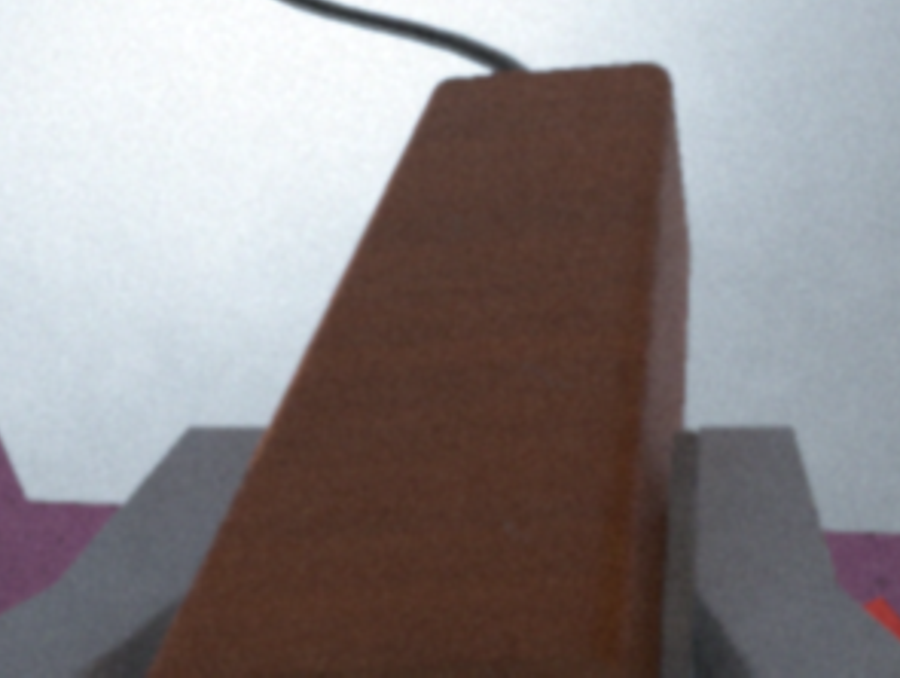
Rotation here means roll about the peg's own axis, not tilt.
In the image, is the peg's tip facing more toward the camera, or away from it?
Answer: Away
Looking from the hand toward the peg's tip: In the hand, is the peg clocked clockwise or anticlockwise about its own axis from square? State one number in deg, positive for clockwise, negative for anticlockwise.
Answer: -5
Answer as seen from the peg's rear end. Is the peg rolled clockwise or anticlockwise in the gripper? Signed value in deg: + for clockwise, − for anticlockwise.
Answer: -5
